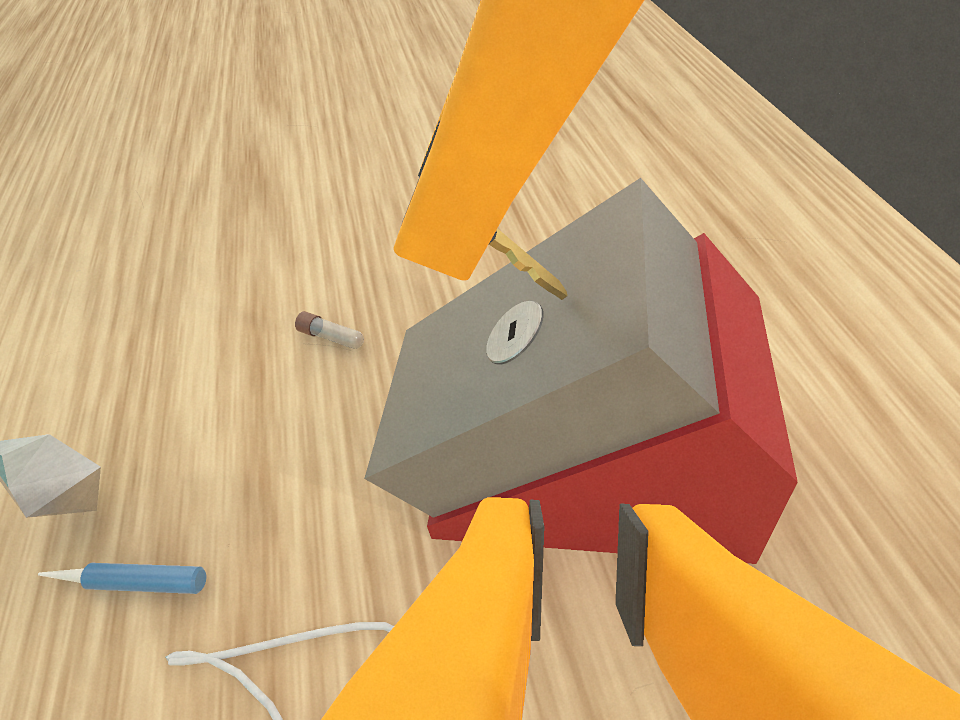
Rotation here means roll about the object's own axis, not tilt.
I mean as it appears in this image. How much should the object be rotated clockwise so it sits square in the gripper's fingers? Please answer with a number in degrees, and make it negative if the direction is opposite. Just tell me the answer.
8

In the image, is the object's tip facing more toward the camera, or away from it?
Away

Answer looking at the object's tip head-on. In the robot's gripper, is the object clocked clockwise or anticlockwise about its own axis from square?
Clockwise

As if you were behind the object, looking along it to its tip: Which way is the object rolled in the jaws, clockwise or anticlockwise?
Anticlockwise
